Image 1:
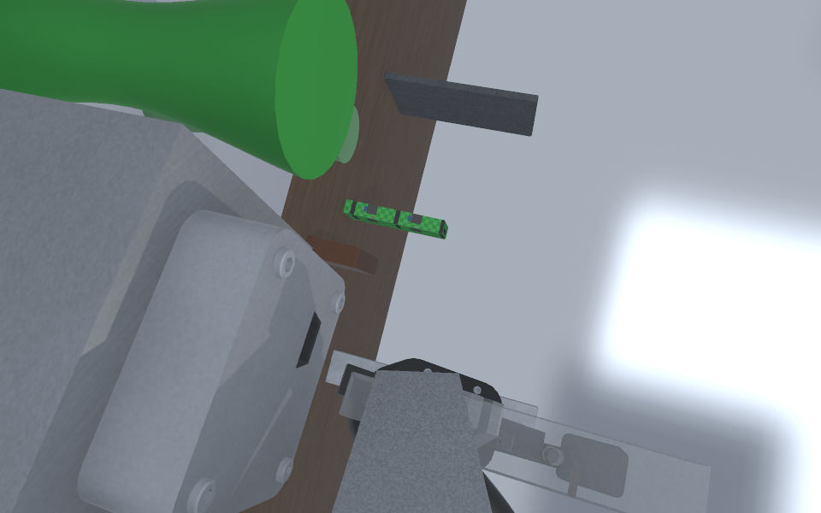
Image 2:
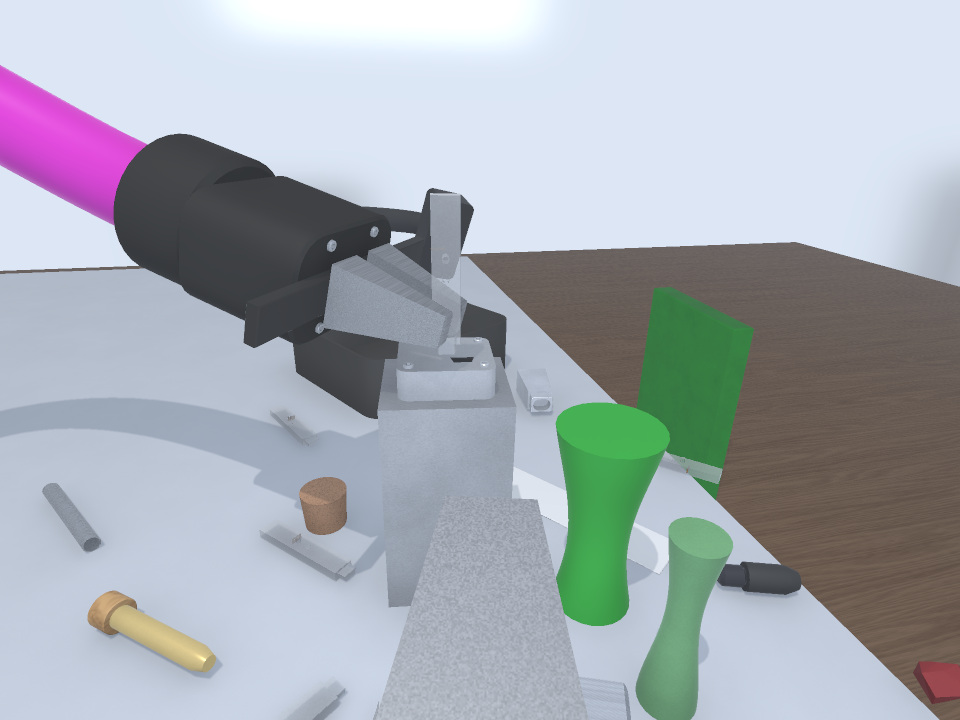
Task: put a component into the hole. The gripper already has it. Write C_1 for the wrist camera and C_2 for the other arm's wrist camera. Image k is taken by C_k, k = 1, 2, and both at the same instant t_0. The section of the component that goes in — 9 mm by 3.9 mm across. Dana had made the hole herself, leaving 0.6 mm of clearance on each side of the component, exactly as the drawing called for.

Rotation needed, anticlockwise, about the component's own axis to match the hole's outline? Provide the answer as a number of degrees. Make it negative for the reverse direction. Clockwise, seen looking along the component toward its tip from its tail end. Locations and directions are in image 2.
1
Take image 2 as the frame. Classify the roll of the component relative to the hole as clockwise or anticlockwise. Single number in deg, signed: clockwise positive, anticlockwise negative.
1
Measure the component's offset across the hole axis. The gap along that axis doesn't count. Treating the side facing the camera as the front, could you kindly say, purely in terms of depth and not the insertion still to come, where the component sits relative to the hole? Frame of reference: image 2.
In front of it
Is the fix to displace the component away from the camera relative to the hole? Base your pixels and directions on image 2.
Yes
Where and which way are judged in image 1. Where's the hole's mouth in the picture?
x=310, y=341
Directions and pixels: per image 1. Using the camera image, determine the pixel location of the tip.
x=347, y=393
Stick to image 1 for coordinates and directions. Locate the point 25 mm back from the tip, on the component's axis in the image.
x=462, y=427
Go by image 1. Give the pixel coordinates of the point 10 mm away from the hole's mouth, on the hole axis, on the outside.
x=356, y=354
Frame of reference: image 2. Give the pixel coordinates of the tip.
x=446, y=353
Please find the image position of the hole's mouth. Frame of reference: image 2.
x=462, y=359
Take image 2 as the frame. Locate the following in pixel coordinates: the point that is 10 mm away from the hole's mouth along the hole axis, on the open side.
x=462, y=340
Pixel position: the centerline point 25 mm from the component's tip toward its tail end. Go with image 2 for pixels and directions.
x=446, y=300
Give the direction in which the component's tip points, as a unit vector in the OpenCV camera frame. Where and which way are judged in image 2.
[-0.02, 0.92, 0.40]
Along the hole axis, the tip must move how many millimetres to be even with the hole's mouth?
7.8 mm
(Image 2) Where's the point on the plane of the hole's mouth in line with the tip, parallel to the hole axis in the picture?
x=446, y=368
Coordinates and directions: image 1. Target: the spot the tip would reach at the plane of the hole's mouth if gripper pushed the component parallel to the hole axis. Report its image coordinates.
x=313, y=383
